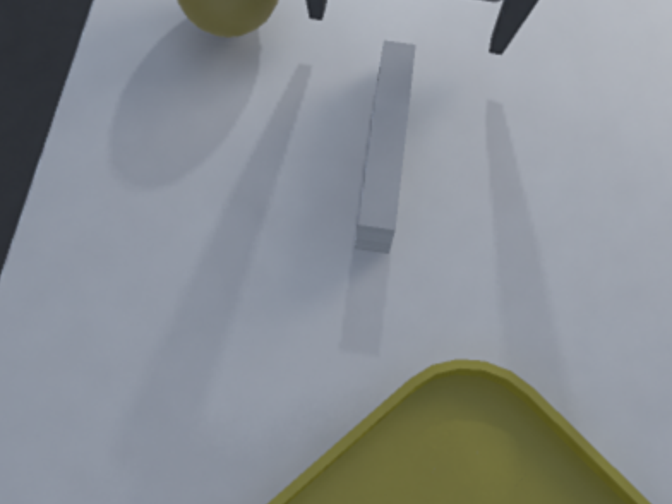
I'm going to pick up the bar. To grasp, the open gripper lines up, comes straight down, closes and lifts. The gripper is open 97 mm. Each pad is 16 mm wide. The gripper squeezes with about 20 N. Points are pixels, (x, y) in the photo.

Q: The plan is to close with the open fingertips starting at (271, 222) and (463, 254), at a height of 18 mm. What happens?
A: It's held firmly, and lifts cleanly.
